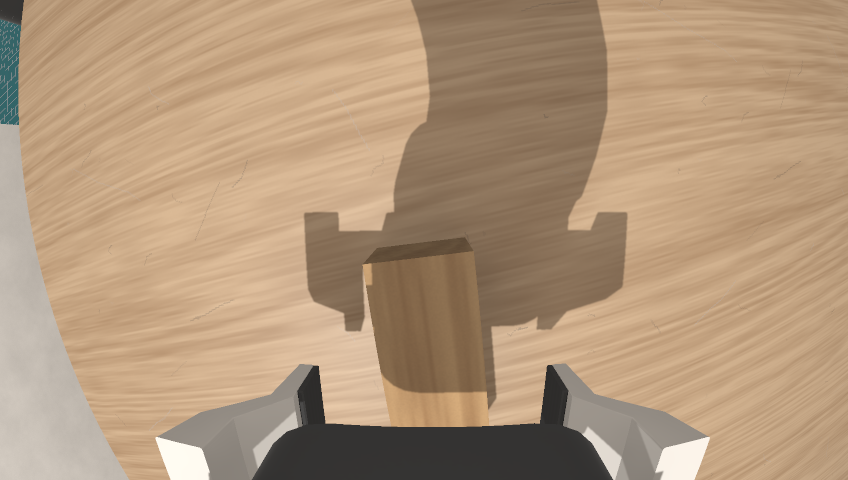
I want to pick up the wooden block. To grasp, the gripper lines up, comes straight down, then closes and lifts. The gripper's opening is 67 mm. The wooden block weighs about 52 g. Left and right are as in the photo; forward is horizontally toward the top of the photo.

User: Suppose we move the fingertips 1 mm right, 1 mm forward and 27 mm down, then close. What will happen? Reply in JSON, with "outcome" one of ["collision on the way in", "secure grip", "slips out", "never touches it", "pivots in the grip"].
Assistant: {"outcome": "secure grip"}

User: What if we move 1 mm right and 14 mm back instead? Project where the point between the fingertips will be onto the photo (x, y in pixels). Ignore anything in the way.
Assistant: (436, 438)

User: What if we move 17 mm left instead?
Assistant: (374, 399)
